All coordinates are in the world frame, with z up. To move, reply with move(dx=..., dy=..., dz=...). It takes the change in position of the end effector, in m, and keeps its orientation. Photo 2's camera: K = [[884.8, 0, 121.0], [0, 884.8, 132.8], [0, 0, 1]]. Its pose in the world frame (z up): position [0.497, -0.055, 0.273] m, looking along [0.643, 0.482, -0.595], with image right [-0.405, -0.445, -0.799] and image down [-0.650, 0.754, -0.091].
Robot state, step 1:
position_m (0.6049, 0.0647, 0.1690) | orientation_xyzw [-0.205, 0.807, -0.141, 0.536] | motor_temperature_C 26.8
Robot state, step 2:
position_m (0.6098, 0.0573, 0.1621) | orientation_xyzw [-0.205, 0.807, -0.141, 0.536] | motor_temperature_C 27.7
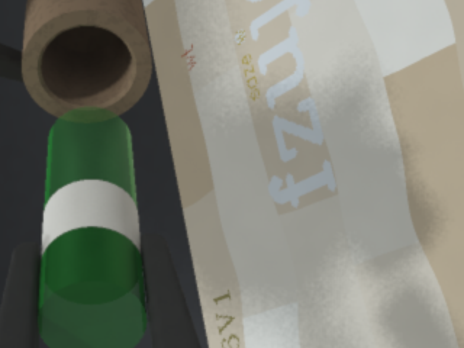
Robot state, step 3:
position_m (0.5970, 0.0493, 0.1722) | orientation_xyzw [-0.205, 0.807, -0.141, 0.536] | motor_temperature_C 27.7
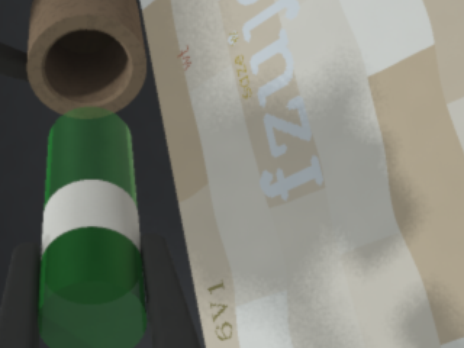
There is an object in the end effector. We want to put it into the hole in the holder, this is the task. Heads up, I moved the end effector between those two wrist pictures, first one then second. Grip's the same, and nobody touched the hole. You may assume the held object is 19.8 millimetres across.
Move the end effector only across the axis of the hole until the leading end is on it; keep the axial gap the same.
move(dx=0.0012, dy=-0.0063, dz=0.0029)
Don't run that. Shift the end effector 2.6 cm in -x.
move(dx=-0.0260, dy=0.0000, dz=0.0000)
